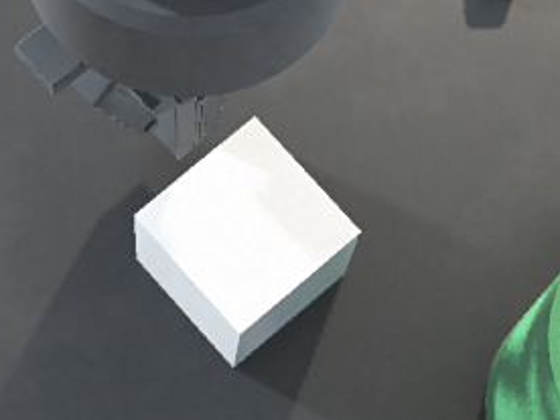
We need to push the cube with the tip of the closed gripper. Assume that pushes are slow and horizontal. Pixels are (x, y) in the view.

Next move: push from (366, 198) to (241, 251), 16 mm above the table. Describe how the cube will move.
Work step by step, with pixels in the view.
In the view, it goes mostly left.
The center of mass is at (243, 245). Projected to the push's height, it's at (242, 253).
The push's line passes through the center of mass.
Pushing left, through the center of mass, slides it with almost no turn.
Answer: It slides along with almost no turn.
